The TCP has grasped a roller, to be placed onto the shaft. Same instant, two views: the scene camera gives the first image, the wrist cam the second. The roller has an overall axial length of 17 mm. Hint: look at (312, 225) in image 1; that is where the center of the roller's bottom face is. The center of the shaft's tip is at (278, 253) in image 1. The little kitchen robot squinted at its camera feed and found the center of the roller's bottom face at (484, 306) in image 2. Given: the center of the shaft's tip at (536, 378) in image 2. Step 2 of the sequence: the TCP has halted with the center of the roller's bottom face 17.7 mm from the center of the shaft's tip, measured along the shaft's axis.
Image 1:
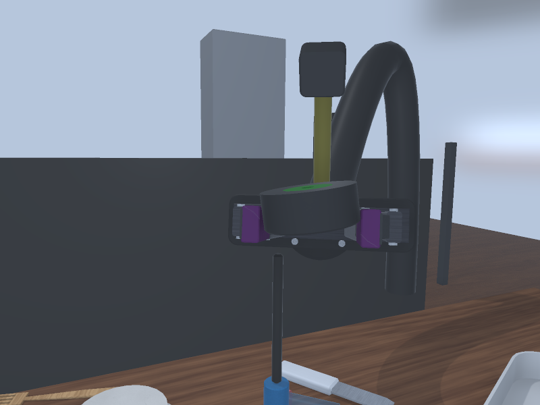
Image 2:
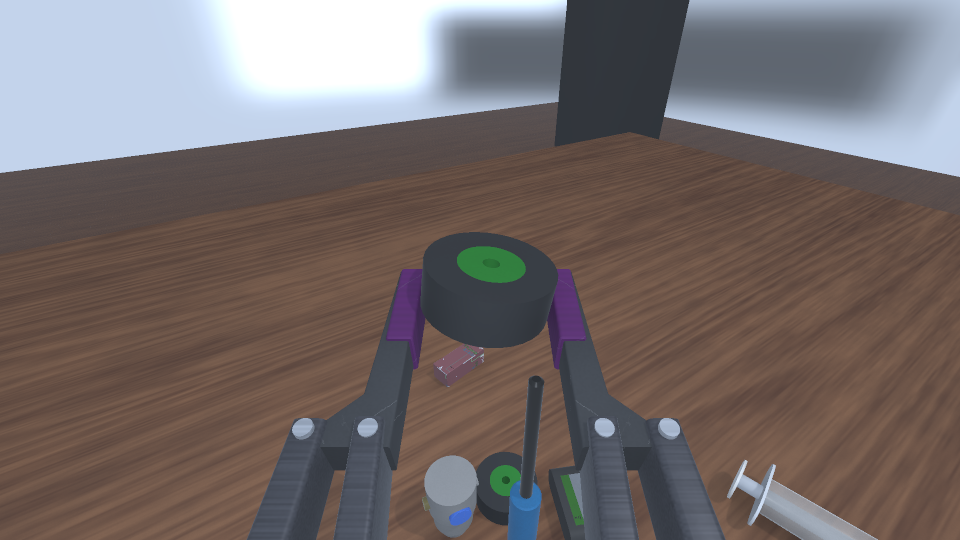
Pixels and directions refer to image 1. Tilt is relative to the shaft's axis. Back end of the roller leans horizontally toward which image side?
Left

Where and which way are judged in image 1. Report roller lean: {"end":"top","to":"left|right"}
{"end":"top","to":"left"}

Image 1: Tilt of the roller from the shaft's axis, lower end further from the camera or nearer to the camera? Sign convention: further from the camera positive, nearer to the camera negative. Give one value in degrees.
0

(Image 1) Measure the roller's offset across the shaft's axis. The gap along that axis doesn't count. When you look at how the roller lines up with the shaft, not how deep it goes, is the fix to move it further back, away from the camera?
Yes

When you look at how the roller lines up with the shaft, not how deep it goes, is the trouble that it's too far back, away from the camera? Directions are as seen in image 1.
No
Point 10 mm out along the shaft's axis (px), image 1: (278, 233)
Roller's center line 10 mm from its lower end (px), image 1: (309, 202)
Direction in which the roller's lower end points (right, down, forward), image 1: [0.13, 0.99, 0.11]
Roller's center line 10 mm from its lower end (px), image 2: (488, 281)
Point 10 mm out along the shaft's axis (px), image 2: (538, 356)
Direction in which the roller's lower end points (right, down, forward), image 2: [-0.14, 0.84, 0.52]
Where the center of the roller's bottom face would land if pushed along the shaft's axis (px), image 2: (484, 345)
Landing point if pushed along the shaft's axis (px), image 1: (311, 264)

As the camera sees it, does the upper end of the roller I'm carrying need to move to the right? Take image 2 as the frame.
No

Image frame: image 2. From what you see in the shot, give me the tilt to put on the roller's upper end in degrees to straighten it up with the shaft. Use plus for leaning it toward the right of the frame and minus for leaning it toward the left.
-8°
